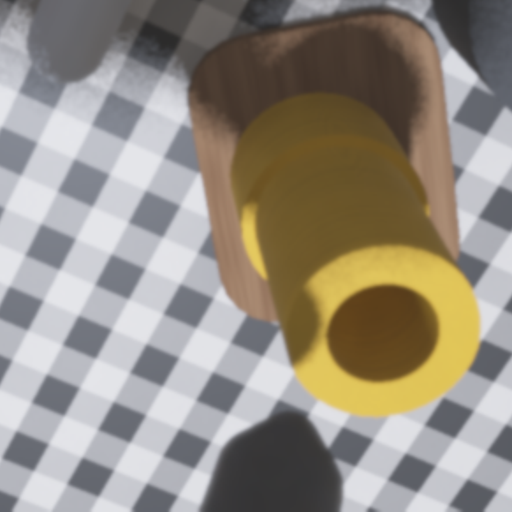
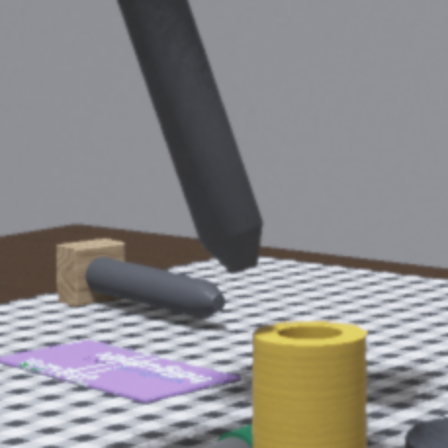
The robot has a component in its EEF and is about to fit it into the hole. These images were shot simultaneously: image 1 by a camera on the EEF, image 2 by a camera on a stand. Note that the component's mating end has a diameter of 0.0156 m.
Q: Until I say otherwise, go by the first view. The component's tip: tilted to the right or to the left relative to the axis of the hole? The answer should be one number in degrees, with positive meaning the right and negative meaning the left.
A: 18

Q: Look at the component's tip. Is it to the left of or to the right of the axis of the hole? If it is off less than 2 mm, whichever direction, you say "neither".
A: left

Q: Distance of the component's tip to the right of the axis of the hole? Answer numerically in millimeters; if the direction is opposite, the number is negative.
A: -15

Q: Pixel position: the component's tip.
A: (292, 433)

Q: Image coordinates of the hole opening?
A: (383, 334)

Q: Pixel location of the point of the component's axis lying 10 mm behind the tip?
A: (278, 483)

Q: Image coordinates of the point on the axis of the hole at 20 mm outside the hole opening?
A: (419, 421)

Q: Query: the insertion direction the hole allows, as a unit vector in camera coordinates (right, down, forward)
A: [0.00, -0.34, 0.94]

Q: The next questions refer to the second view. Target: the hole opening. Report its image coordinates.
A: (309, 332)

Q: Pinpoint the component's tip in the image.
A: (244, 269)

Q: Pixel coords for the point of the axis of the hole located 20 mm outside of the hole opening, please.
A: (309, 249)

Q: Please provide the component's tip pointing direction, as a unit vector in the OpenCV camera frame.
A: [0.31, 0.94, 0.11]

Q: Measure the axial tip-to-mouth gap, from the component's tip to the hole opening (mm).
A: 16 mm

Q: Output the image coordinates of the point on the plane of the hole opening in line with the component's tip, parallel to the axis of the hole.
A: (244, 334)

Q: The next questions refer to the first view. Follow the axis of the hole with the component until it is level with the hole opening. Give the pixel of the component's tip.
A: (275, 364)

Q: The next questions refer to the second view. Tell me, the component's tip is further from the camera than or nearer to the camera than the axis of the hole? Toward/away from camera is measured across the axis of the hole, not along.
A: nearer

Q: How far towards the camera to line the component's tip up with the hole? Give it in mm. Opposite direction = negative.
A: -2
